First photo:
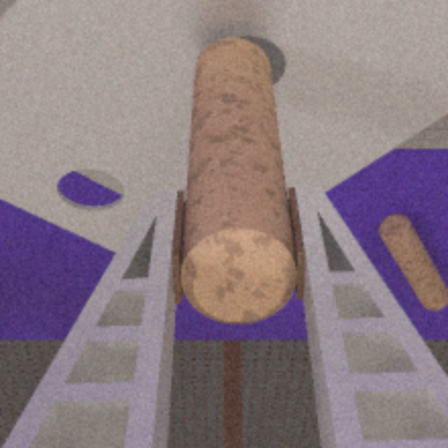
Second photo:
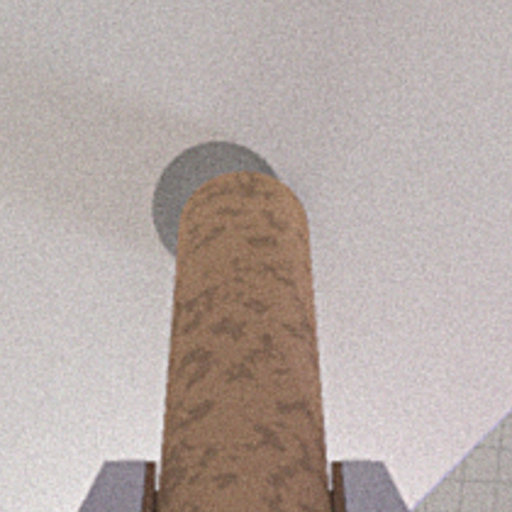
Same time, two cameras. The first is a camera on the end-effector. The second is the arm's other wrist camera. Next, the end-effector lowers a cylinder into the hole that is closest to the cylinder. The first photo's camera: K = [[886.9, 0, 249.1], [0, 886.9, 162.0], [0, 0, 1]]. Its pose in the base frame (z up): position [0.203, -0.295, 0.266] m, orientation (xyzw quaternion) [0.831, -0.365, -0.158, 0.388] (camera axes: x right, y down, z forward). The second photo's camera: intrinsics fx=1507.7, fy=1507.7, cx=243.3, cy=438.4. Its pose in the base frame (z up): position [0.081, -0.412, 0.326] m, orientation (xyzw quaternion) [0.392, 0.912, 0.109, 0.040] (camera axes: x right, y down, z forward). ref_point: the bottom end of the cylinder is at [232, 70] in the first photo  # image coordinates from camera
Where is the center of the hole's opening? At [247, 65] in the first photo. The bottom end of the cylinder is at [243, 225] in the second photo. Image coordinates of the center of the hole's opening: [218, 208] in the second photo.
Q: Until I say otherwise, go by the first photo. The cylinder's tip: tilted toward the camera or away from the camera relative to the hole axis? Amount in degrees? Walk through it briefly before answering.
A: If it were straight, the cylinder would be seen about 44° from end-on
It's seen about 23° from end-on
Its rear end leans 44 - 23 = 21° toward the camera, so its tip points away from the camera
Answer: Away, 21°
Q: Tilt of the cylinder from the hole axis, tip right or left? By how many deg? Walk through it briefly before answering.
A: Tip at [232, 70]
50 mm back along its center line: [235, 170]
If it were straight, that would be at [234, 238]
The difference has a component of 2.7 px right
At about 5.0 px/mm, that's 2.7 / 5.0 = 0.5 mm
Its rear end leans asin(0.5 / 50) = 1° that way, so its tip points left
Answer: Left, 1°
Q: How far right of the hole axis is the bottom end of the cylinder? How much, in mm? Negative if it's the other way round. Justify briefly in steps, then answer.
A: Tip at [232, 70], hole at [247, 65]
Gap along the axis ≈ 3.8 mm
Pushed straight in, it lands at [232, 59]
Its miss has a component of 14.5 px left
Scale that way ≈ 4.06 px/mm
Offset = 14.5 / 4.06 = 3.6 mm
Answer: -3.6
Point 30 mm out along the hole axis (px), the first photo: [249, 157]
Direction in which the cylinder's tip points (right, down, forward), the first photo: [-0.03, -0.48, 0.88]
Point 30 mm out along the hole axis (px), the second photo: [217, 228]
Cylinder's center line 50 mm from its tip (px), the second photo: [243, 419]
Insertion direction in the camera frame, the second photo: [-0.01, -0.23, 0.97]
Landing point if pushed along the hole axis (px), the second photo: [243, 222]
